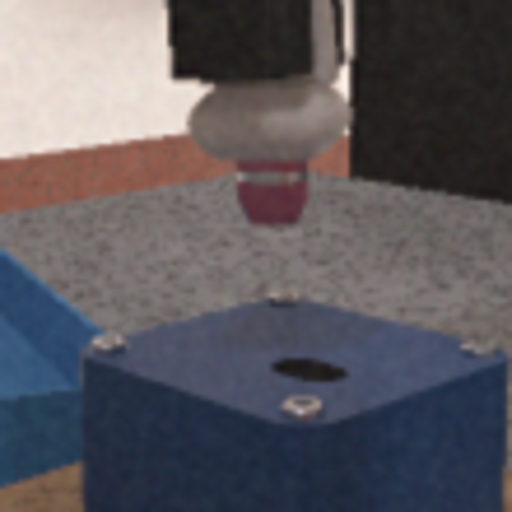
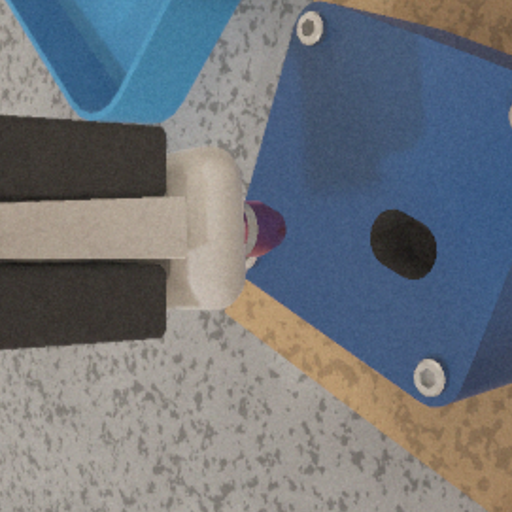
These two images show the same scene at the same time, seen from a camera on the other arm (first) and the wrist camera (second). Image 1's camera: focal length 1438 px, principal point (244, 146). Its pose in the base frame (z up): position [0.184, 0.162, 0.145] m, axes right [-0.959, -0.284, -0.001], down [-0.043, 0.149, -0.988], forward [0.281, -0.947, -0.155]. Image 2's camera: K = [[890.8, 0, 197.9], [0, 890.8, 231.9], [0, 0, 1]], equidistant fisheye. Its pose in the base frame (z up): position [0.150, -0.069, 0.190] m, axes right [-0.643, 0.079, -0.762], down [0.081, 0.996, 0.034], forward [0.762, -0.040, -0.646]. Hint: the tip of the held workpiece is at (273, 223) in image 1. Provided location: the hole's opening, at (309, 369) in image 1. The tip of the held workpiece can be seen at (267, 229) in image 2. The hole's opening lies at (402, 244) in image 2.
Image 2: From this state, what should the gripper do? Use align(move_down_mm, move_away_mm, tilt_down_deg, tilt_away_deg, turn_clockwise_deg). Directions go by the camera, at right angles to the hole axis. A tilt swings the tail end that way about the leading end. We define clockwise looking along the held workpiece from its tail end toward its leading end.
align(3.7, -7.6, 1, -2, 27)

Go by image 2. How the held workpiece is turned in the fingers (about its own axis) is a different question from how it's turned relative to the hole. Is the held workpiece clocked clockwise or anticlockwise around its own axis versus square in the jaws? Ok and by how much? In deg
anticlockwise, 2.7 degrees
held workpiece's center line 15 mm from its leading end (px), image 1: (271, 137)
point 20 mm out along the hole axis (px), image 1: (309, 256)
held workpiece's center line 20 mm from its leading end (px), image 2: (162, 231)
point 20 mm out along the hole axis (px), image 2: (324, 250)
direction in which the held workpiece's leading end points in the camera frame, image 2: [0.79, -0.02, 0.62]
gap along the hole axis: 24.5 mm
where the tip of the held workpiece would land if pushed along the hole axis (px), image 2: (366, 224)
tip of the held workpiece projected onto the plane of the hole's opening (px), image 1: (273, 359)

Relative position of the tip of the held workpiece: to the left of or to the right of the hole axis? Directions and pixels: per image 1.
left

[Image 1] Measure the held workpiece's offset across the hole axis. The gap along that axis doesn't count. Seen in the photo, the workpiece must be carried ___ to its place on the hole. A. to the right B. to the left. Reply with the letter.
A

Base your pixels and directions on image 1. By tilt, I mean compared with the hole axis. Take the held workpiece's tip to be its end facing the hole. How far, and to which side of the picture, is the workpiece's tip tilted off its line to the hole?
1.7° to the right

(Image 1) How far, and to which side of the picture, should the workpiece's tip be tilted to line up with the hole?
1.7° to the left

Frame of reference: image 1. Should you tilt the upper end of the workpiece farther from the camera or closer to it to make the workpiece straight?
closer

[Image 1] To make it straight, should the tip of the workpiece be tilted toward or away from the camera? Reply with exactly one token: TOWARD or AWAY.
AWAY
